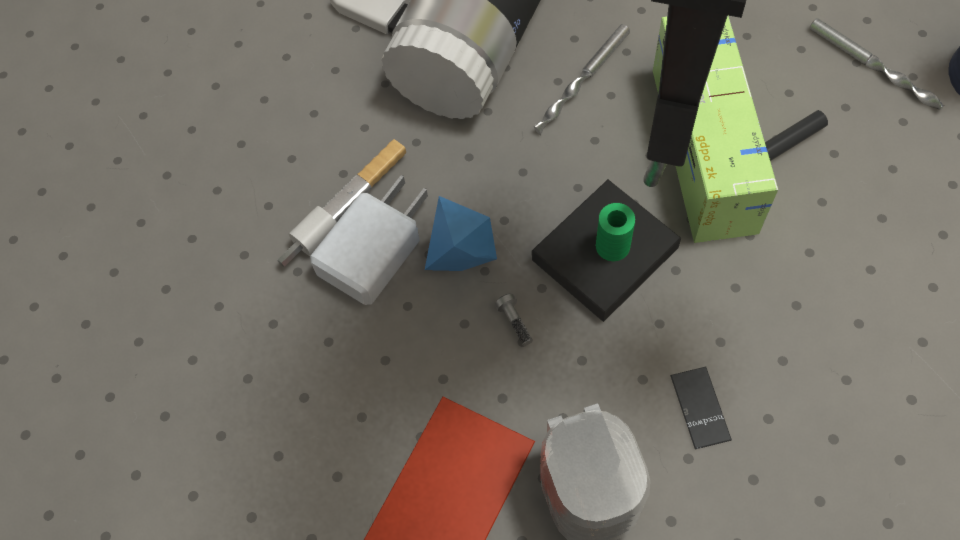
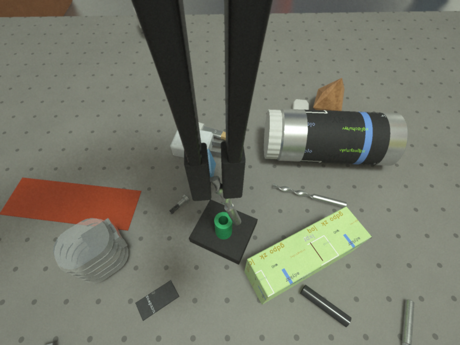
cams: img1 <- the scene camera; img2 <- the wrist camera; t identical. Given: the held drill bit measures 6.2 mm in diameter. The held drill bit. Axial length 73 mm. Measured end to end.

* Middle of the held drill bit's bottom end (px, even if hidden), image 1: [650, 180]
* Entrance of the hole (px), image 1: [617, 218]
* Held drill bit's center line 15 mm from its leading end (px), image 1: [656, 168]
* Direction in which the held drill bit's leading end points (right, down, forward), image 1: [0.03, 0.22, 0.98]
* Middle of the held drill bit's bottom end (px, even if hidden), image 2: [237, 221]
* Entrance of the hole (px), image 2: [223, 220]
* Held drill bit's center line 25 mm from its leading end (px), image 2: [231, 210]
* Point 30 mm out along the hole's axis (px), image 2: [222, 204]
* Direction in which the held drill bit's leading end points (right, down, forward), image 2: [0.21, 0.45, 0.87]
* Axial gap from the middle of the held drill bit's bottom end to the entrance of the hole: 19.6 mm
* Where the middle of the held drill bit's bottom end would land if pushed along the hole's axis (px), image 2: [236, 231]
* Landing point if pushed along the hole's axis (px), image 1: [646, 203]
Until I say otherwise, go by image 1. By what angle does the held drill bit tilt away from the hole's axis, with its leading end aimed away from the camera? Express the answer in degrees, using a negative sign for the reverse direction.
12
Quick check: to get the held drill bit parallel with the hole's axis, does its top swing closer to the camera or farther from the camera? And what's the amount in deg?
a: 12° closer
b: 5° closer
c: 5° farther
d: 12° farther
d
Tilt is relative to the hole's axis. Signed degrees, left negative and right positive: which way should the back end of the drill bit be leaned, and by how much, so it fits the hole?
-4°
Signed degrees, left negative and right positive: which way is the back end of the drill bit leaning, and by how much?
+4°
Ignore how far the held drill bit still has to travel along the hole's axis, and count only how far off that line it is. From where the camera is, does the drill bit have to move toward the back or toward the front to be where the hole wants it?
front
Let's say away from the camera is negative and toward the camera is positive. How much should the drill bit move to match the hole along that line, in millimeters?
+9.3 mm
